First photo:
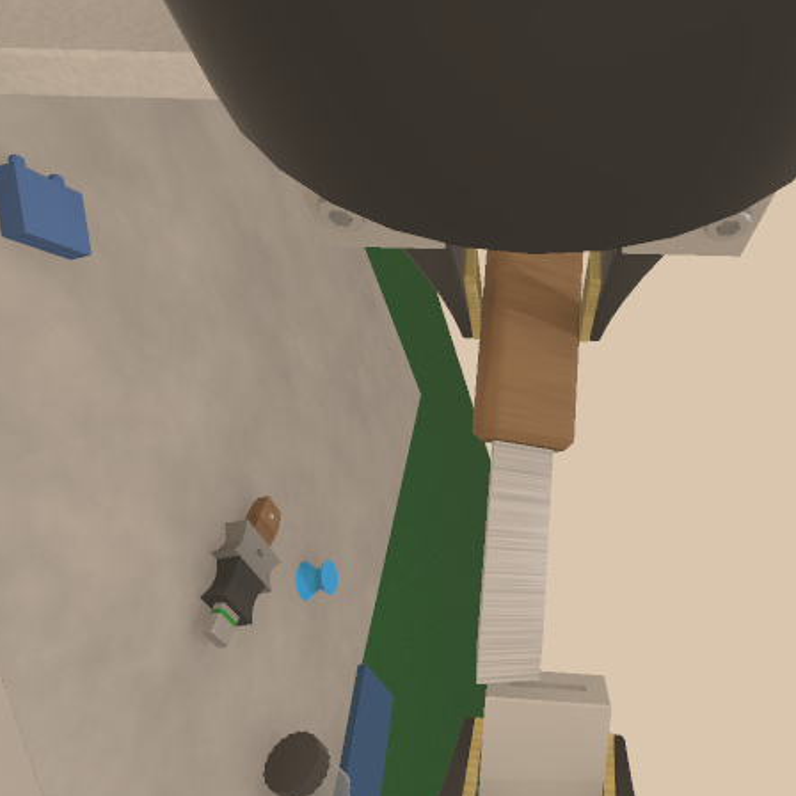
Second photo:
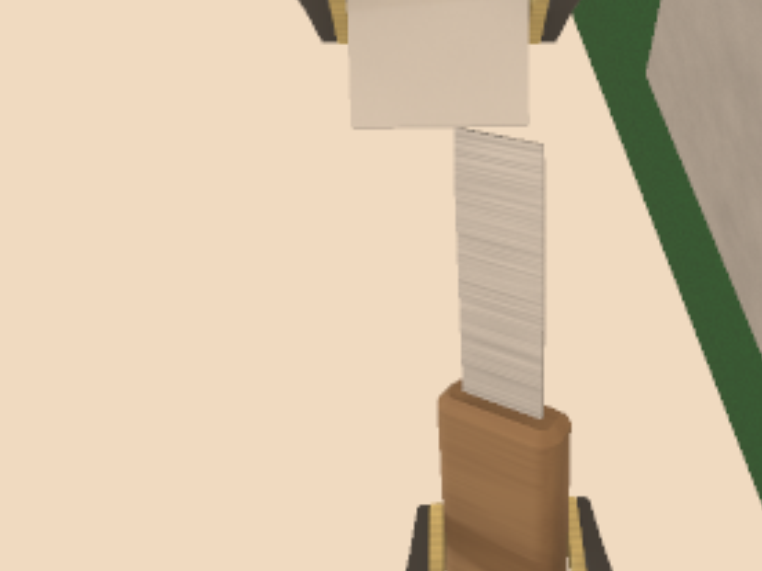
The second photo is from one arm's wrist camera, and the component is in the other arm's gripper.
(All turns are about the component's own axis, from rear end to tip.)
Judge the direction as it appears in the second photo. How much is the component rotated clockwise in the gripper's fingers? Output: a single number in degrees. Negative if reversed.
30.9

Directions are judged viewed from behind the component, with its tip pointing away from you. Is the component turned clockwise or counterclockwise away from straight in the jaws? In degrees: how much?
30.9° counterclockwise

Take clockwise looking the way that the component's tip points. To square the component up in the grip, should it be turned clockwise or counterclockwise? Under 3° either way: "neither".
Clockwise

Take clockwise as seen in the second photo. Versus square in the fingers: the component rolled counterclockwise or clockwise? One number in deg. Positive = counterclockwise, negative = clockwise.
-30.9
